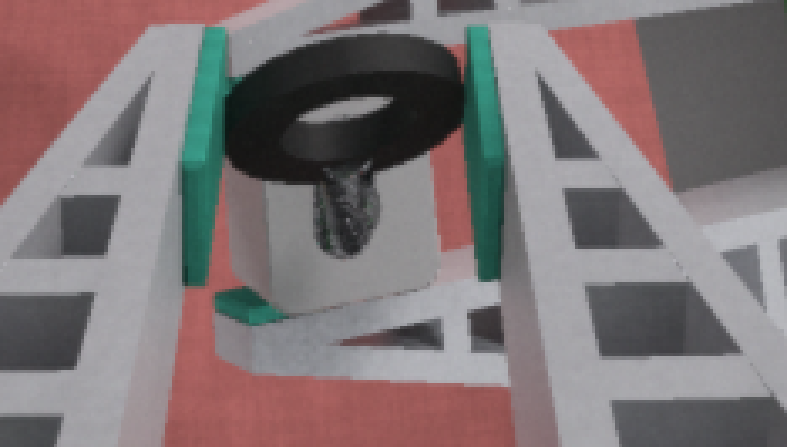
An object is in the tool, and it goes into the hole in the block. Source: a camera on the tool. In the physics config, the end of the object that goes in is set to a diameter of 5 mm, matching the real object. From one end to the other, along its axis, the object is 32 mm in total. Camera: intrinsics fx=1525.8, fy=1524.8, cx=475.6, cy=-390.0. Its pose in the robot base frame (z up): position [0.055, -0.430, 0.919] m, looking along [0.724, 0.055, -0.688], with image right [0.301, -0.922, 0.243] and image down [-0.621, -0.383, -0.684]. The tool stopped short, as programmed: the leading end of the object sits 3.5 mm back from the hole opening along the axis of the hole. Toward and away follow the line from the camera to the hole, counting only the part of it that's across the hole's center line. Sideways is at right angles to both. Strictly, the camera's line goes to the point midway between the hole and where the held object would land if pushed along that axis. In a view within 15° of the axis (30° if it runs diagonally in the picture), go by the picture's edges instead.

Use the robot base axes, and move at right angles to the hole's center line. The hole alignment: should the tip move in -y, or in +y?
-y

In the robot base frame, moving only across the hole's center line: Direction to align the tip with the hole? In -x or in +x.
+x

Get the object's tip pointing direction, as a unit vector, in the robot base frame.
[0.09, -0.16, -0.98]

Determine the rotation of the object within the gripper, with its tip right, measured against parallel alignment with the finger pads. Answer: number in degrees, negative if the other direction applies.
0.0

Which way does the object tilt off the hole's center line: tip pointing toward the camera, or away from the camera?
away

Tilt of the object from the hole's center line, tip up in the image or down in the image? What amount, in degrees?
down, 19.1°

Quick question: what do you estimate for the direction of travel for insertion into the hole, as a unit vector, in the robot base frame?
[0.40, 0.29, -0.87]
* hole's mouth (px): (346, 210)
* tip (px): (343, 231)
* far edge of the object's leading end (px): (371, 238)
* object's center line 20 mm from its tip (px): (345, 128)
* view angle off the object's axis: 20.7°
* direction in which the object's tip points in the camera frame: [-0.07, 0.68, 0.73]
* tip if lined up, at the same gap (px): (358, 215)
